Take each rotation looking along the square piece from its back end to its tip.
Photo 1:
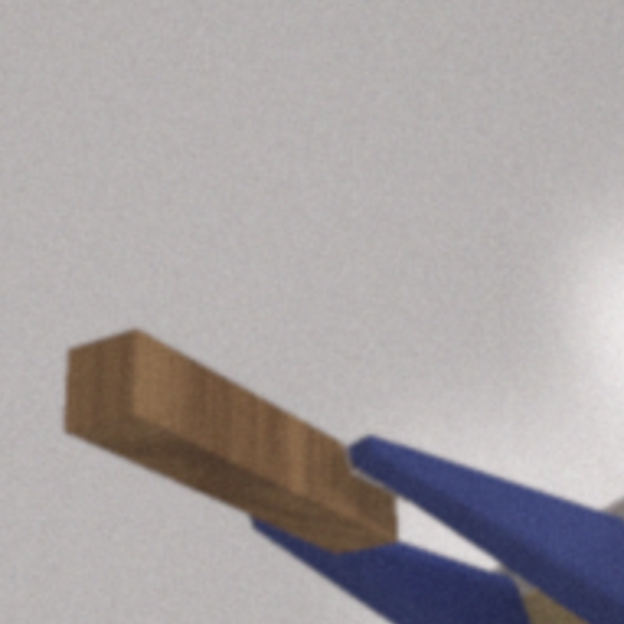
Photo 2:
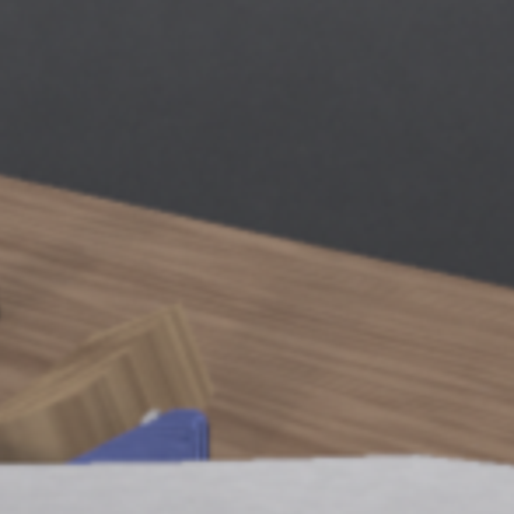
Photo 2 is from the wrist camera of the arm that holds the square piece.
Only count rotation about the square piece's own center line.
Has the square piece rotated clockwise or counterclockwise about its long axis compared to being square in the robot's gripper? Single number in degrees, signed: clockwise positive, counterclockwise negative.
-19
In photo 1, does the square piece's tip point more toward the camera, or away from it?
toward
